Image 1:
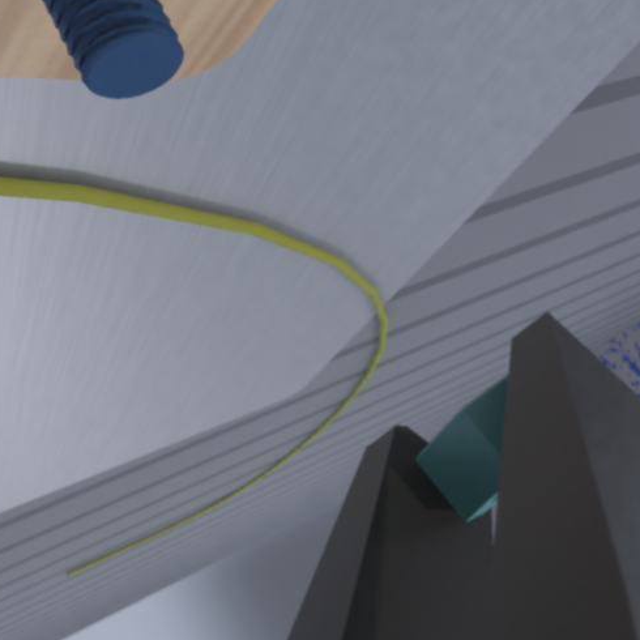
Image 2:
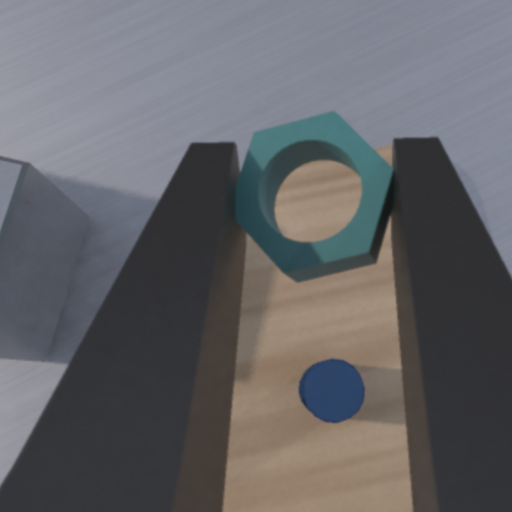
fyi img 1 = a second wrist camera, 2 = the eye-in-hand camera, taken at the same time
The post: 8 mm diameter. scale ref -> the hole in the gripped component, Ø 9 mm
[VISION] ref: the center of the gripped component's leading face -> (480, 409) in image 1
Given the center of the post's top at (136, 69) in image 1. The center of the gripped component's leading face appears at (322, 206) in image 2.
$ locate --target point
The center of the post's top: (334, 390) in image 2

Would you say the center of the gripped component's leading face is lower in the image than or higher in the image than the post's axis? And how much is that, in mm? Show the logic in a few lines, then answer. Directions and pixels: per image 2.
Leading end at (322, 206), post at (334, 390)
Gap along the axis ≈ 34.1 mm
Pushed straight on, it lands at (307, 257)
Its miss has a component of 133.4 px up in the image
Scale that way ≈ 7.92 px/mm
Offset = 133.4 / 7.92 = 16.8 mm
=> 16.8 mm higher

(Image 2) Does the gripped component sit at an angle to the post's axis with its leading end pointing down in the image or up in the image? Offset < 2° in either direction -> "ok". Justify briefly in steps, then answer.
Leading end at (322, 206)
10 mm back along its center line: (302, 180)
If it were straight, that would be at (329, 183)
The difference has a component of 2.5 px up in the image
At about 11.92 px/mm, that's 2.5 / 11.92 = 0.2 mm
Its back end leans asin(0.2 / 10) = 1° that way, so its leading end points down in the image
=> ok

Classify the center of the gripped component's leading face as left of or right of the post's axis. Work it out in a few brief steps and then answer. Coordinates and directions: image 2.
Leading end at (322, 206), post at (334, 390)
Gap along the axis ≈ 34.1 mm
Pushed straight on, it lands at (307, 257)
Its miss has a component of 26.3 px left
Scale that way ≈ 7.75 px/mm
Offset = 26.3 / 7.75 = 3.4 mm
=> left

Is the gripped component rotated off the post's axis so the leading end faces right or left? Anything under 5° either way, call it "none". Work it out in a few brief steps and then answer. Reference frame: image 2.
Leading end at (322, 206)
10 mm back along its center line: (302, 180)
If it were straight, that would be at (329, 183)
The difference has a component of 26.3 px left
At about 12.19 px/mm, that's 26.3 / 12.19 = 2.2 mm
Its back end leans asin(2.2 / 10) = 13° that way, so its leading end points right
=> right

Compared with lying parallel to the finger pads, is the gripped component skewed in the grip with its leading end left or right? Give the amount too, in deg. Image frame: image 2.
8° right
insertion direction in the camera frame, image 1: [-0.47, -0.87, 0.11]
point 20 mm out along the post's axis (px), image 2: (348, 393)
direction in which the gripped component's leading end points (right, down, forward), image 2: [0.18, 0.29, 0.94]
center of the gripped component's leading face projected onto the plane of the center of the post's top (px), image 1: (303, 79)
